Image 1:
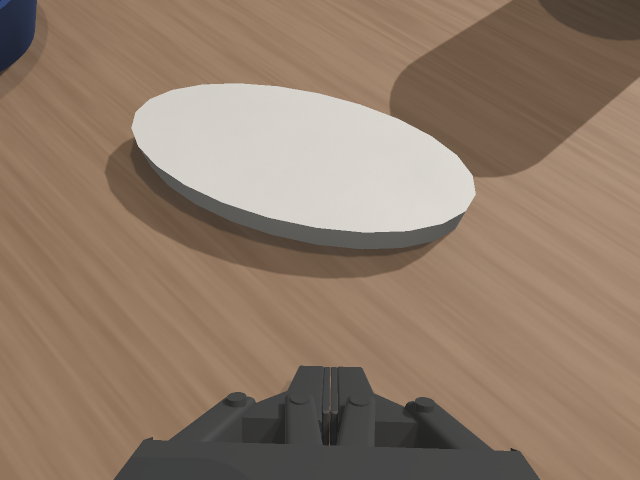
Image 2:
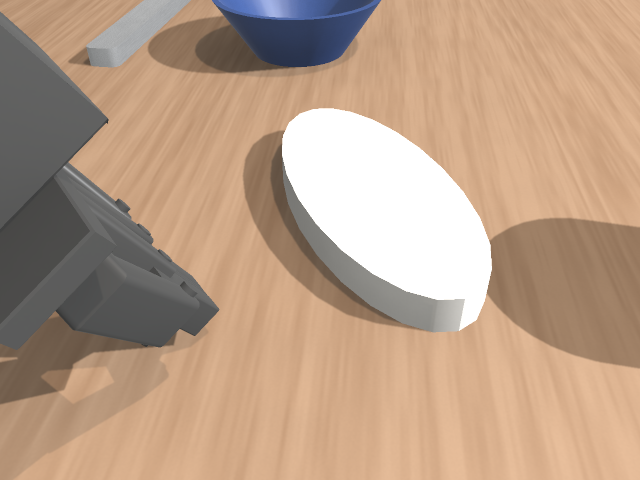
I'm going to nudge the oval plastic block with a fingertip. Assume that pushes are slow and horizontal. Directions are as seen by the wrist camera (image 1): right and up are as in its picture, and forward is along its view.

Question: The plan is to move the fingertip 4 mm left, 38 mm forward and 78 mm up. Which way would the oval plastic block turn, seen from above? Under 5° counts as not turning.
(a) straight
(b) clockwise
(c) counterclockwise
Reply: c

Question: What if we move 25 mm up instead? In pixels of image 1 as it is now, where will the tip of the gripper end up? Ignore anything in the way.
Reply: (330, 298)
